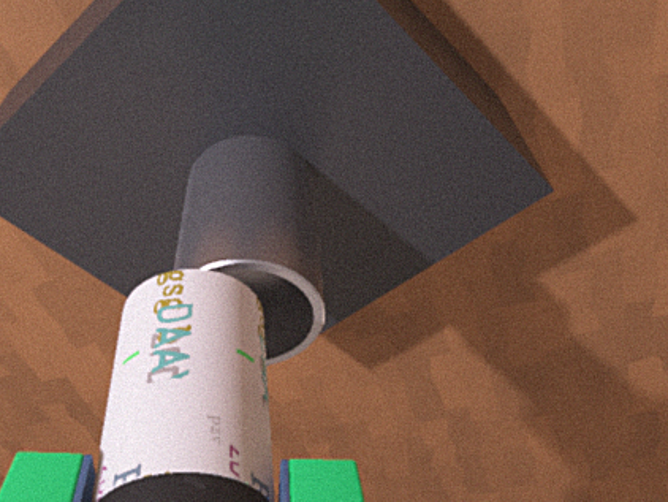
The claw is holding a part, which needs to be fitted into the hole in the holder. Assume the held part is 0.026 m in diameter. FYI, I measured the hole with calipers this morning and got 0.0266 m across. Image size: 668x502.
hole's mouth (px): (245, 318)
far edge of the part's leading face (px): (191, 361)
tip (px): (193, 317)
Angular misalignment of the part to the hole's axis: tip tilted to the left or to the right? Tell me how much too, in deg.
left, 3.3°
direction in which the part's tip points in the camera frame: [-0.05, -0.54, 0.84]
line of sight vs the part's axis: 49.8°
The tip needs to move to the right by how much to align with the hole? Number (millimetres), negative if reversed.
9.9
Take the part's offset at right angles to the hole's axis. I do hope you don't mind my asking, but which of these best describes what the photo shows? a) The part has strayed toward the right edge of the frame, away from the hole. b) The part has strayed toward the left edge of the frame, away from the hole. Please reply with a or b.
b
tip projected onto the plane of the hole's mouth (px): (195, 304)
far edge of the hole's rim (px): (240, 361)
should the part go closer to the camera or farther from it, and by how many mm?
farther from the camera, 3.0 mm
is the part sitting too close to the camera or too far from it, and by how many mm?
too close to the camera, 3.0 mm
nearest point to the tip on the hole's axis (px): (245, 331)
